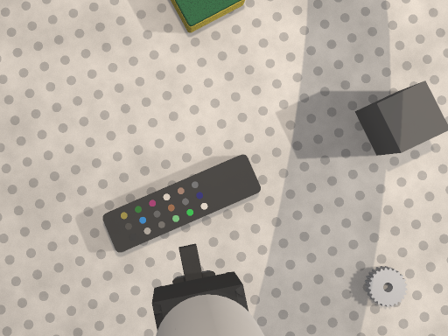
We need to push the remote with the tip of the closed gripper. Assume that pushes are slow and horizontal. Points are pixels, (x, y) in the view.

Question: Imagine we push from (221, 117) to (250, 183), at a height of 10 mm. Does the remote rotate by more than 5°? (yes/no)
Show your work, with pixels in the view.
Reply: In the view, it goes mostly down.
The center of mass is at (181, 202).
The push's line passes right of the center of mass.
Pushing down, right of the center of mass, turns it clockwise.
Answer: yes
